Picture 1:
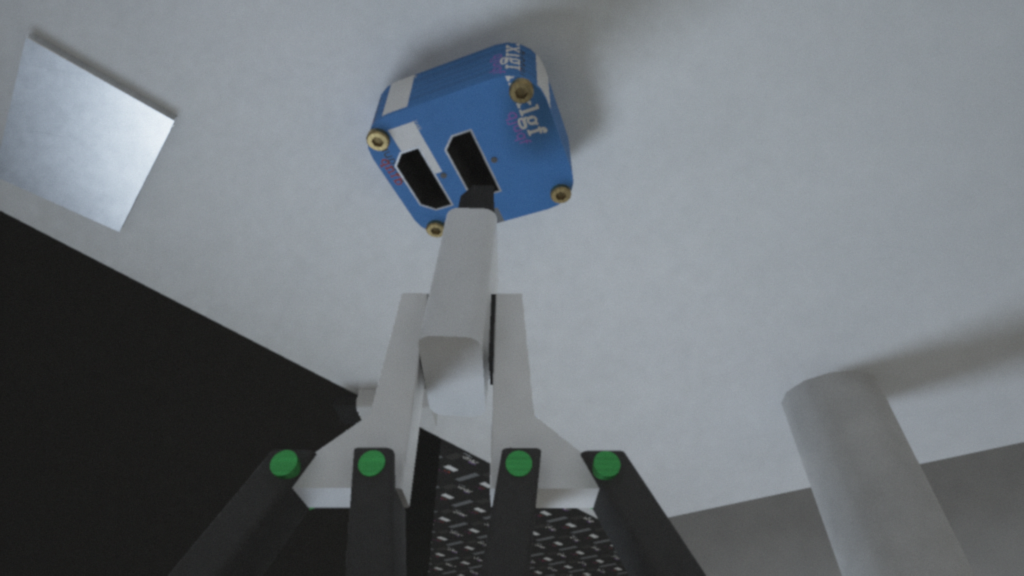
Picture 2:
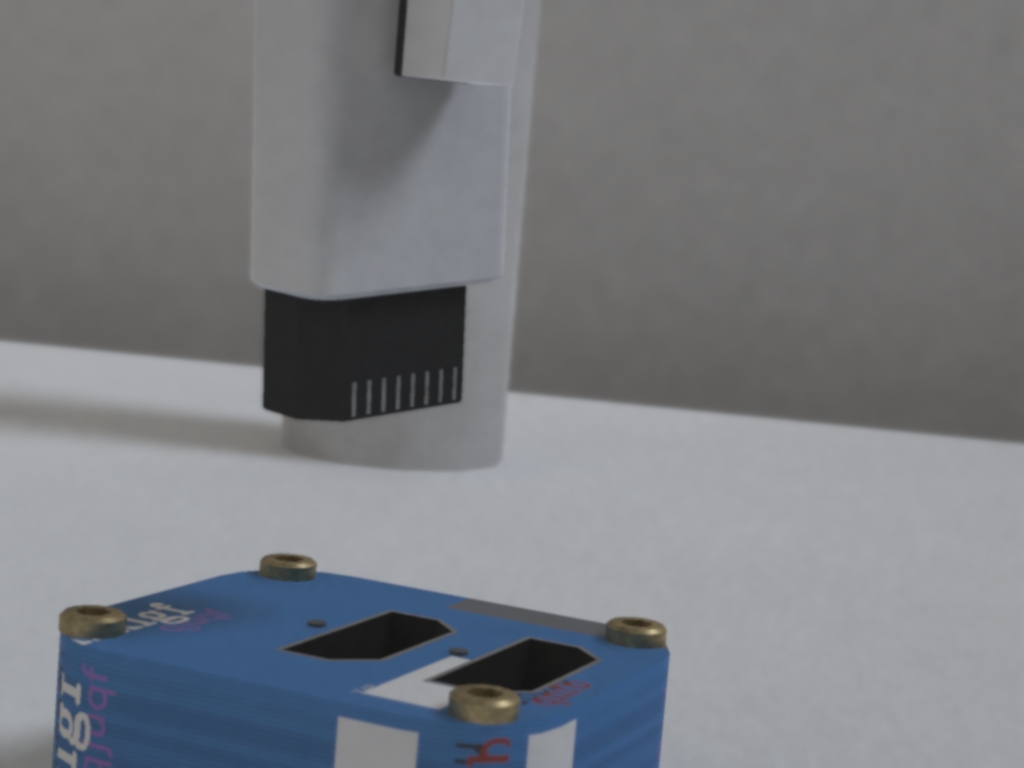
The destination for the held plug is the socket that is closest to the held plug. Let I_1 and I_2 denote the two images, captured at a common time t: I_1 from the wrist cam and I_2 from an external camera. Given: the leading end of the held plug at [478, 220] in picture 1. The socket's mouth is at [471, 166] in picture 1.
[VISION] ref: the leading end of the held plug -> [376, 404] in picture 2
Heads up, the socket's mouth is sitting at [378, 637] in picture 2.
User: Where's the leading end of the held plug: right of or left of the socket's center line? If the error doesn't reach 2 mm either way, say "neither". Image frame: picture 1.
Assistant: right
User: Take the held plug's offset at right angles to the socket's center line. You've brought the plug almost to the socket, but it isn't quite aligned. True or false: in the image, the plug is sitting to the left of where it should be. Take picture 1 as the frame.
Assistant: False
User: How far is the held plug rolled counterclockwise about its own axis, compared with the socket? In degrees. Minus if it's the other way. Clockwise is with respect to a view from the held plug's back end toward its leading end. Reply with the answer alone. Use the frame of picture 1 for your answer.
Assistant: -20
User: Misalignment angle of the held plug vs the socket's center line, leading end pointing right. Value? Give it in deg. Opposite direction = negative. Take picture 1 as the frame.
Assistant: +3
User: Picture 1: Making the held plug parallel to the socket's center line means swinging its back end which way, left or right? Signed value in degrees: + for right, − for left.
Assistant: +3
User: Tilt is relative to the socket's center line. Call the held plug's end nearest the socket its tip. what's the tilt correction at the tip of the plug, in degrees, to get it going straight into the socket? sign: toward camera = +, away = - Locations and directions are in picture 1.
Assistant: +5°
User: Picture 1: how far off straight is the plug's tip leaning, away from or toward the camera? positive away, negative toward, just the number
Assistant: +5°
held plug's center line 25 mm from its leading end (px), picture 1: [469, 281]
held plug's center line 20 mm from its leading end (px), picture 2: [381, 214]
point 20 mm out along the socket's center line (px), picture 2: [392, 449]
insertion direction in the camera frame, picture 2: [-0.08, 0.99, 0.11]
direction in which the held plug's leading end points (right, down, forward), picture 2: [-0.04, 0.98, 0.21]
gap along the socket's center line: 24 mm
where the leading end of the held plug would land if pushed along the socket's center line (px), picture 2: [358, 631]
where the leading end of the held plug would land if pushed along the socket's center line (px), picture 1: [482, 166]
